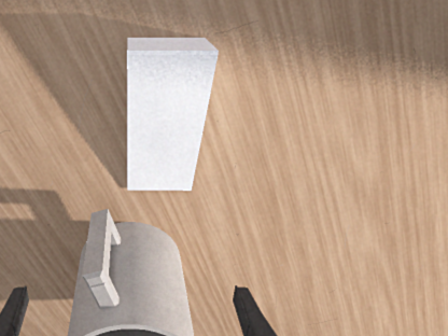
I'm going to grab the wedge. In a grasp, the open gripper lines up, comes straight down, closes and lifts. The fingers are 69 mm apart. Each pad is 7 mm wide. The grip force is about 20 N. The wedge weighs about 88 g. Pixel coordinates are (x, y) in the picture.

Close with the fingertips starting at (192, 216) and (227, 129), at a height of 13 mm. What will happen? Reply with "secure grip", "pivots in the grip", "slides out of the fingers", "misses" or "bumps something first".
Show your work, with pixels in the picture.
Way in: clear.
Between the pads: nothing. They close 9 mm to the side of it.
Answer: misses
